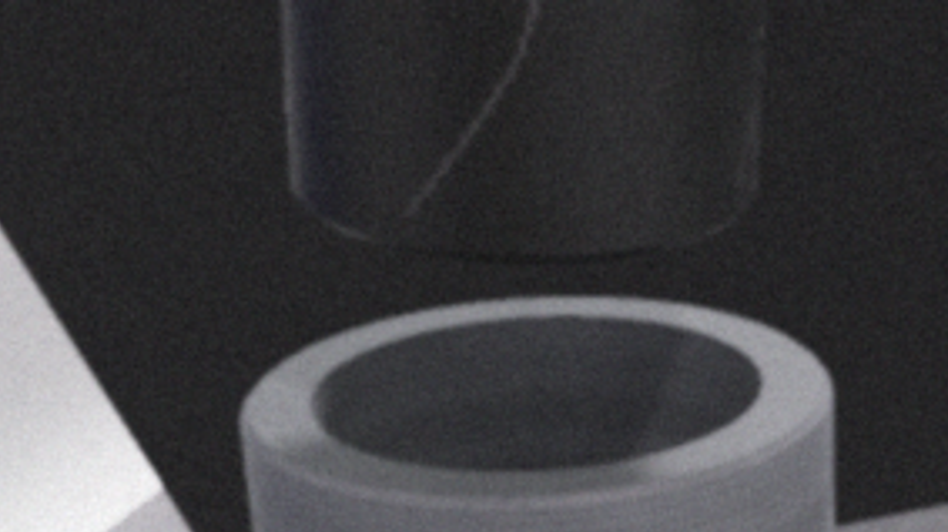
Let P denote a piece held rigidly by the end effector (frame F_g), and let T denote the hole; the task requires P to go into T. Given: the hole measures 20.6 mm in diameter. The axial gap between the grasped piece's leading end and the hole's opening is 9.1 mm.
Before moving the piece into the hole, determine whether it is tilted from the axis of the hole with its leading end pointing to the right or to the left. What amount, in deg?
Left, 3°

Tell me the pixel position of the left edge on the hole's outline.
(310, 400)

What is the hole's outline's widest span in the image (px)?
452 px

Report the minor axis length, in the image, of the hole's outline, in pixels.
155 px

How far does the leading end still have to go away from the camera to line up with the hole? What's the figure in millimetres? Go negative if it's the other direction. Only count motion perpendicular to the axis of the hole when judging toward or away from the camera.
-0.1

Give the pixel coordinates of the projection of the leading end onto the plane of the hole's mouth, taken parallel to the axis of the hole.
(538, 387)

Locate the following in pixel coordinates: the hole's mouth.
(536, 387)

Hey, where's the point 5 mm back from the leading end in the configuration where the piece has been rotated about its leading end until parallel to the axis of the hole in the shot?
(517, 75)

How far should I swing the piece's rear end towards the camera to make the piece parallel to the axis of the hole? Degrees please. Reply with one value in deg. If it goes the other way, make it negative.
-2

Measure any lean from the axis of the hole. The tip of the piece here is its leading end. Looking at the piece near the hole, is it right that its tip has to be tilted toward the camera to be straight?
Yes

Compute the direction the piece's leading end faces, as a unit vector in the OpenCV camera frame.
[-0.03, 0.86, 0.52]

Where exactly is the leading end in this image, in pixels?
(525, 190)

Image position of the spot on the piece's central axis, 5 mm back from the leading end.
(524, 76)

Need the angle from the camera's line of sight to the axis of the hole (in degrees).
70°
